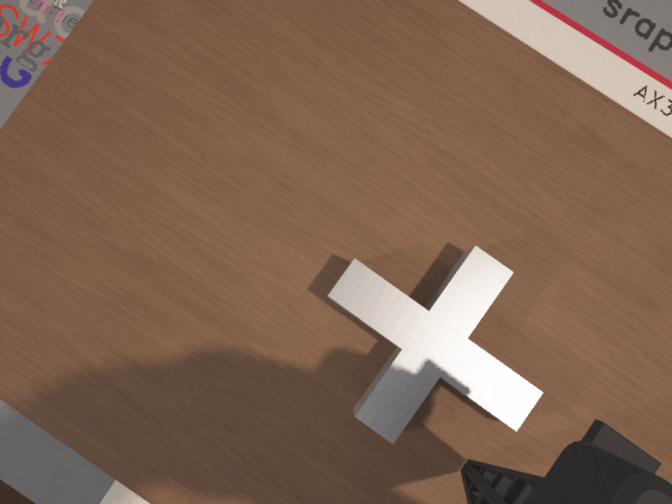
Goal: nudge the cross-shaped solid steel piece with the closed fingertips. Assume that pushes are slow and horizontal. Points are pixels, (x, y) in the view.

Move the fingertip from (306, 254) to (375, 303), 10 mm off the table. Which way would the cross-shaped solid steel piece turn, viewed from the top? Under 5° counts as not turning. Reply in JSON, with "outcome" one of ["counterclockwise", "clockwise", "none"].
{"outcome": "none"}

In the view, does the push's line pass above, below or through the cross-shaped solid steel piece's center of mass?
Through it

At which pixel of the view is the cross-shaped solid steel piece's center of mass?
(430, 342)

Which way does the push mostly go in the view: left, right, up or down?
right
